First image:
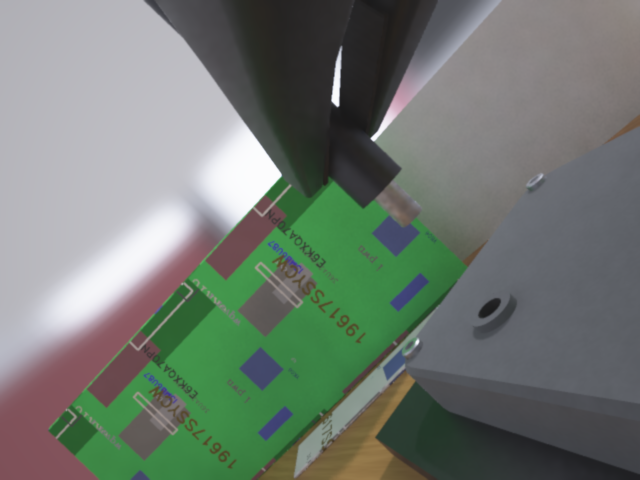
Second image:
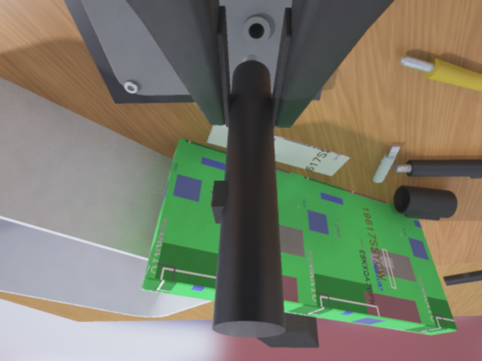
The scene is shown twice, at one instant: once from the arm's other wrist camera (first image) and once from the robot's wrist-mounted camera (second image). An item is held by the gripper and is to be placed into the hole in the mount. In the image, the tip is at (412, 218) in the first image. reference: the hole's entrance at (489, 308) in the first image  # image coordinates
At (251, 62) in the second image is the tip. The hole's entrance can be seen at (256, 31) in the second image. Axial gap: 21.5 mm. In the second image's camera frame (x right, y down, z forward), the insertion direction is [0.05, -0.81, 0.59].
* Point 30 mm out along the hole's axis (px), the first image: (369, 192)
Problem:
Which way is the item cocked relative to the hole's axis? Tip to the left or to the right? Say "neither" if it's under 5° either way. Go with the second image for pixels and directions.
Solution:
neither
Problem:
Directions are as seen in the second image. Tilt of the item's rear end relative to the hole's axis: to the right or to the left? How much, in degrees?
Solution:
1° right
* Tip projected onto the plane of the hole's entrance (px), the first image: (500, 303)
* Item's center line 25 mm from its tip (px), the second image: (250, 124)
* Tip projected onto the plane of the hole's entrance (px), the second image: (253, 23)
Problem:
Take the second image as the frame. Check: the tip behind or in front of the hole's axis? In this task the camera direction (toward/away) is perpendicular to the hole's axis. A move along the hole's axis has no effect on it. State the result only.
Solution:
In front
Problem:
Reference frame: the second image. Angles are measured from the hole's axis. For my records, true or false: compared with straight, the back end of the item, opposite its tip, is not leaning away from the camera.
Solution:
True
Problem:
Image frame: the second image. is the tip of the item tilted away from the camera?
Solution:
yes
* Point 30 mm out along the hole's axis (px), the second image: (254, 89)
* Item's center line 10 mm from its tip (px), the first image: (371, 178)
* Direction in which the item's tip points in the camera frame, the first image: [0.73, 0.68, 0.04]
